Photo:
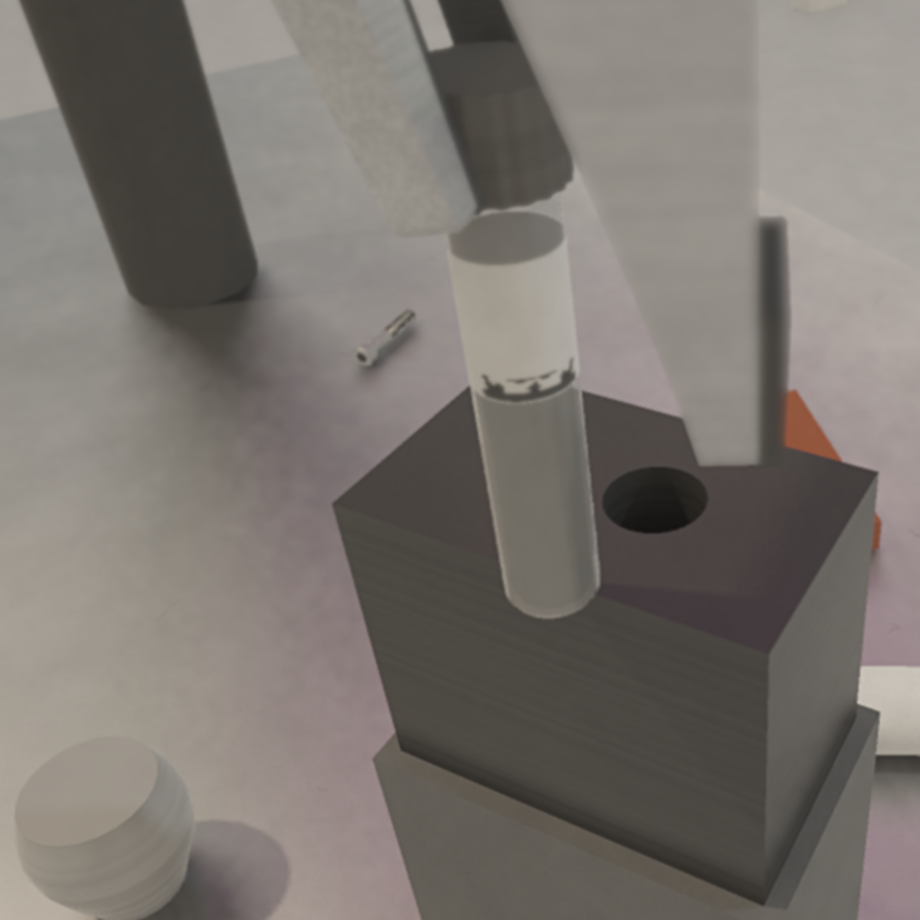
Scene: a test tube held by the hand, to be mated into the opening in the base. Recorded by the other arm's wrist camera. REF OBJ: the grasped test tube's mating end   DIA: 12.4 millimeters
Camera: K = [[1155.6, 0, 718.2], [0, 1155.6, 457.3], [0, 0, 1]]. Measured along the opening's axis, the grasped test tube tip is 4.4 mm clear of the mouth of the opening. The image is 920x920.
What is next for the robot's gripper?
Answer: Shift the test tube 15 mm right and 22 mm farther from the camera. Then slide it straight in.

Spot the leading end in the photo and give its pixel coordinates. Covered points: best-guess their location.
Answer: (553, 587)

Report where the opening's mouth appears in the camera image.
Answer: (655, 499)

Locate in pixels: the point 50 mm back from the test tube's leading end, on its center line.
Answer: (507, 243)

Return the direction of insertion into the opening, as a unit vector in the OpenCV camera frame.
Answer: [0.01, 0.79, 0.61]

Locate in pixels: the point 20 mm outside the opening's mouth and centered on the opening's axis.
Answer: (648, 388)

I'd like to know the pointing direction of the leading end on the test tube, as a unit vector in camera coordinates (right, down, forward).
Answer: [0.01, 0.79, 0.61]

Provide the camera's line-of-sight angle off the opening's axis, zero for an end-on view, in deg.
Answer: 51°

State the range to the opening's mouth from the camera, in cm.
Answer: 17.4 cm

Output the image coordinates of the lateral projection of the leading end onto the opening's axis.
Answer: (653, 476)

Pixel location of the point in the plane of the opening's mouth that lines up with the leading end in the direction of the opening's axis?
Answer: (556, 611)

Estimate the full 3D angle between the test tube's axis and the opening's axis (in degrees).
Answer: 0°
